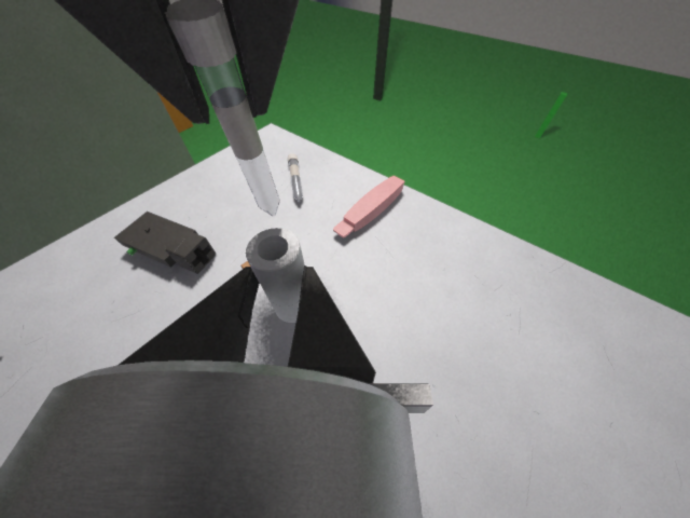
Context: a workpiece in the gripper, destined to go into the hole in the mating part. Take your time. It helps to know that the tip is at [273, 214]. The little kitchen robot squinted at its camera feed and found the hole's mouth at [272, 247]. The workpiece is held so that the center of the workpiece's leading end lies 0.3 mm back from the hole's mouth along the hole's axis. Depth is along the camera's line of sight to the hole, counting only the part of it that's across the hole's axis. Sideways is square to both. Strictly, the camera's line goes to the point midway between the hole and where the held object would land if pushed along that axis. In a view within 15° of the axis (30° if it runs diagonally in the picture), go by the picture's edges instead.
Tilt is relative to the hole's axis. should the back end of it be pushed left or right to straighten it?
right

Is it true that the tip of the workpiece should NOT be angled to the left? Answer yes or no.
no

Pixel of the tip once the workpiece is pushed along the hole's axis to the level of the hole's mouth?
[273, 214]

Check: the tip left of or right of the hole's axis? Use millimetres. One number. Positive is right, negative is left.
4.0

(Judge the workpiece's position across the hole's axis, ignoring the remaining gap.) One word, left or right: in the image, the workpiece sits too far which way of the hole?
right

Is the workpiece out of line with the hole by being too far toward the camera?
No

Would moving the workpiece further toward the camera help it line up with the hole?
Yes

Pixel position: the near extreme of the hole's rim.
[276, 259]

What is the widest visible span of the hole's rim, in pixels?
32 px

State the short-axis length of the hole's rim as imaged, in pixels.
24 px

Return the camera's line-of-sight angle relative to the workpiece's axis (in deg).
40°

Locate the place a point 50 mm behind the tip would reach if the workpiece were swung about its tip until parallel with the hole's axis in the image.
[223, 57]

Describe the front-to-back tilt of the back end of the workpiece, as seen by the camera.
Leaning toward the camera

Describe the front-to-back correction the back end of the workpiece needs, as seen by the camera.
Leaning away from the camera

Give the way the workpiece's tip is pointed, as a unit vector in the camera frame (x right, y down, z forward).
[-0.01, 0.47, 0.88]

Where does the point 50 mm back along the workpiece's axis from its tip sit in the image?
[217, 70]

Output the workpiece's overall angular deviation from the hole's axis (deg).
7°
